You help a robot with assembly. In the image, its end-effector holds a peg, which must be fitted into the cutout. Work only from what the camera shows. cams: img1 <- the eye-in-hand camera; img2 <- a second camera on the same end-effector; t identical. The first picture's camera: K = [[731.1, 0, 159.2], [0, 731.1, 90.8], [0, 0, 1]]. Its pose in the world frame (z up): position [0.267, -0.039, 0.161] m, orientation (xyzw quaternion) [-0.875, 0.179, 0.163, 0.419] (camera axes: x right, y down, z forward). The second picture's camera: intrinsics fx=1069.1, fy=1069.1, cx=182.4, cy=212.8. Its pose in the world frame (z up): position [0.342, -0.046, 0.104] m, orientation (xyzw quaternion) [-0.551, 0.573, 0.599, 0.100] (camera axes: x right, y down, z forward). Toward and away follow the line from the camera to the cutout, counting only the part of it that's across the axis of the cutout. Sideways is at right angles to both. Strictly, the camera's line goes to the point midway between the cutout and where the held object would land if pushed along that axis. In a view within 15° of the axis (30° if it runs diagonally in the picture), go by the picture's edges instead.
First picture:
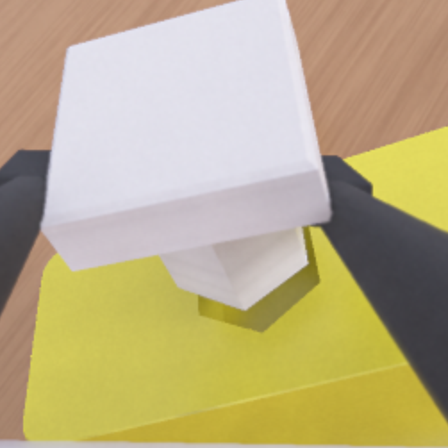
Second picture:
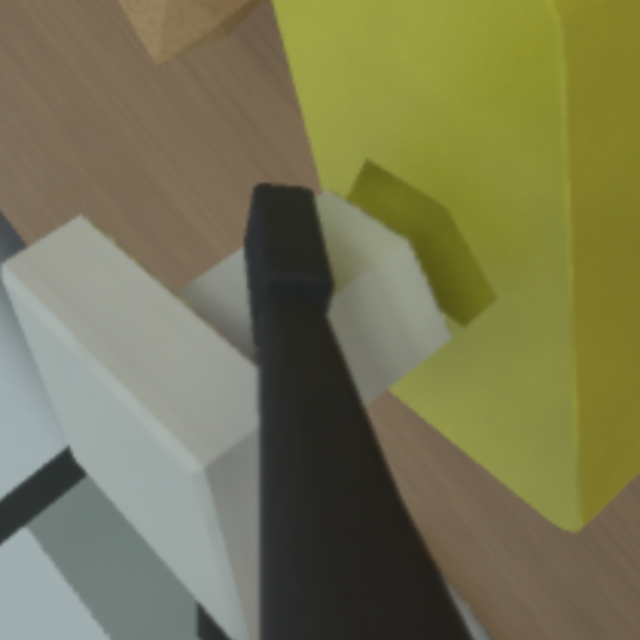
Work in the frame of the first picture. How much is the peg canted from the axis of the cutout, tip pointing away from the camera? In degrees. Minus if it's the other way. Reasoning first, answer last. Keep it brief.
Tip at (240, 246)
30 mm back along its center line: (193, 145)
If it were straight, that would be at (173, 147)
The difference has a component of 8.5 px toward the camera
At about 4.01 px/mm, that's 8.5 / 4.01 = 2.1 mm
Its tail end leans asin(2.1 / 30) = 4° that way, so its tip points away from the camera
Answer: 4

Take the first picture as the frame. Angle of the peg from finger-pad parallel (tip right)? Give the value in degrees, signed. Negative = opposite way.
20

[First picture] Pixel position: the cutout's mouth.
(254, 267)

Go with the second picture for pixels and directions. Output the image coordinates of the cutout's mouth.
(416, 245)

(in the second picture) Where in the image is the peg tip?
(376, 277)

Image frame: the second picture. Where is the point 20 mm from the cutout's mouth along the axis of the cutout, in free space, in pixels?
(306, 335)

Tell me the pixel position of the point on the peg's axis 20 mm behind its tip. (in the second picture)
(262, 360)

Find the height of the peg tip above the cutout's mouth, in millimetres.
7.4

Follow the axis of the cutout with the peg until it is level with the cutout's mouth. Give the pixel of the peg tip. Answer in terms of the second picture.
(416, 244)

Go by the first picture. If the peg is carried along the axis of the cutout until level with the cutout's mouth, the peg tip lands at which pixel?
(254, 267)
